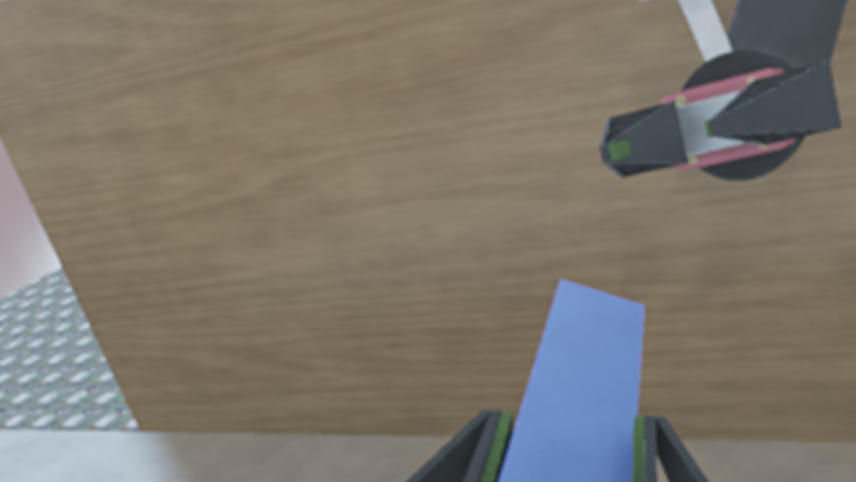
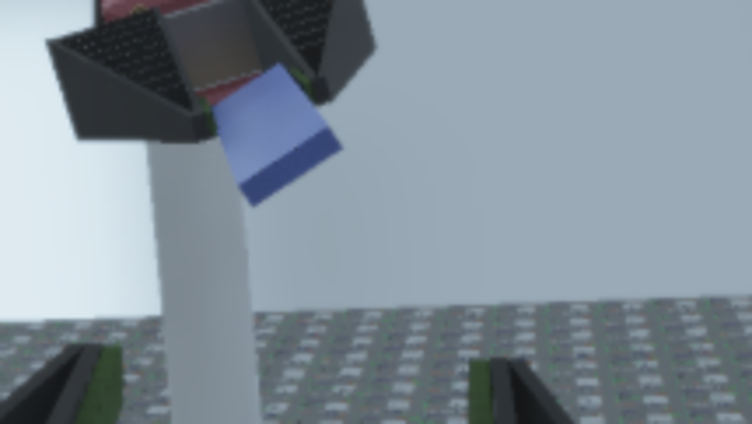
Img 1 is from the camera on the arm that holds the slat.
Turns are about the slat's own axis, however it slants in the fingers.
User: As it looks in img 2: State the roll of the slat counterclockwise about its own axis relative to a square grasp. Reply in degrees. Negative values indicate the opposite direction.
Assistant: 17

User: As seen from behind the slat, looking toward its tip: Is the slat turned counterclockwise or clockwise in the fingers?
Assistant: clockwise

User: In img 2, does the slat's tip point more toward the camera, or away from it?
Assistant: toward
